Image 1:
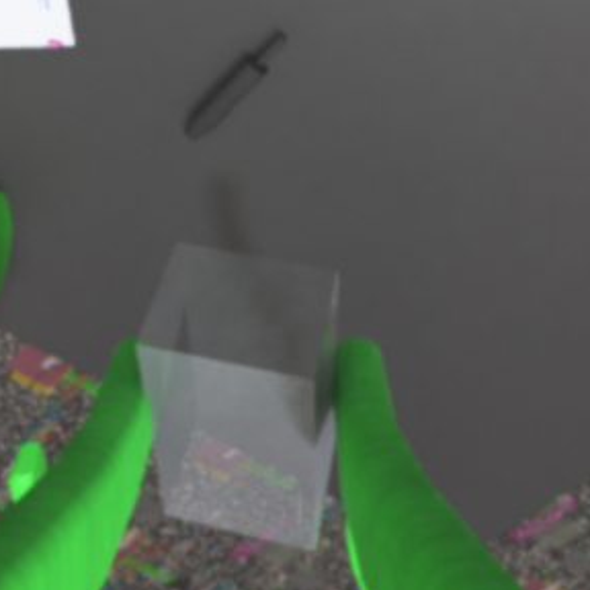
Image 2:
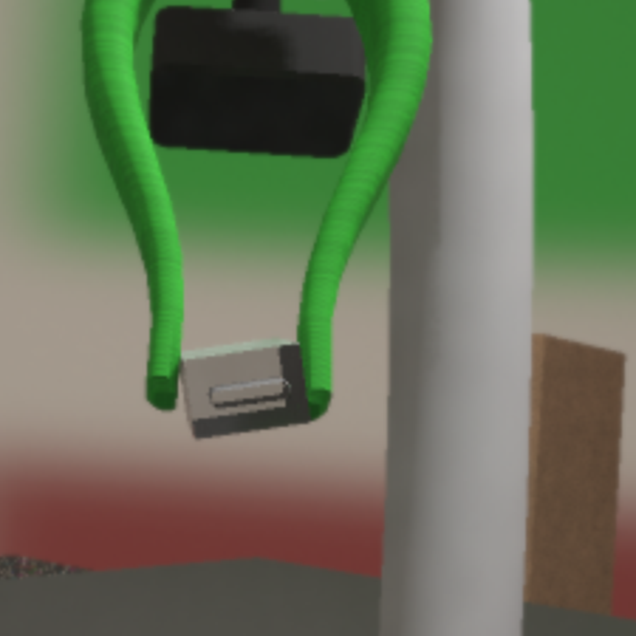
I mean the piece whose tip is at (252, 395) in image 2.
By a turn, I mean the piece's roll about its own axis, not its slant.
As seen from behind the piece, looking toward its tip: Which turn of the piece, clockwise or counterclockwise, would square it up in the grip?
counterclockwise
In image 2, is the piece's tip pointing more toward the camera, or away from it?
toward
